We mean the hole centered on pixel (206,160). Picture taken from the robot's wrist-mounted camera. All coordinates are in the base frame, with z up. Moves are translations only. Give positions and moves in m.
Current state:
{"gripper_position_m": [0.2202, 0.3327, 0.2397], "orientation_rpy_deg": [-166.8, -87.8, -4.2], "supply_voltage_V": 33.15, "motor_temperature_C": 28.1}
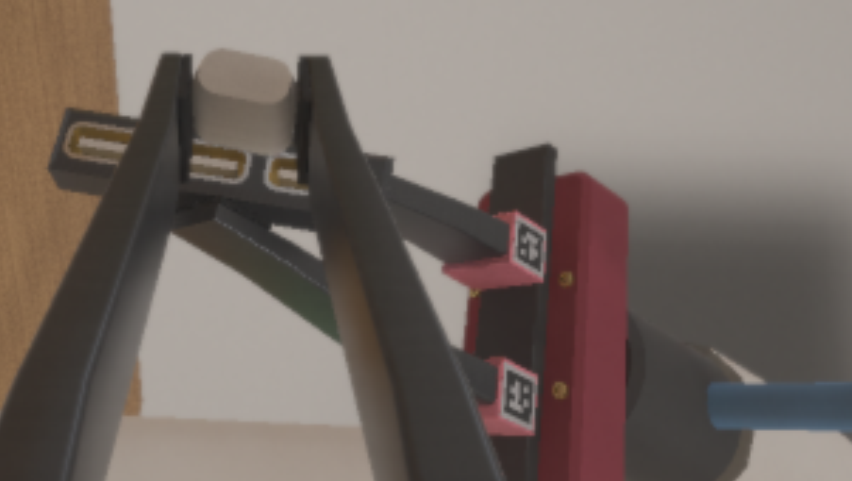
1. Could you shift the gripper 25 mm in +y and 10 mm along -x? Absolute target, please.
[0.2102, 0.3577, 0.2397]
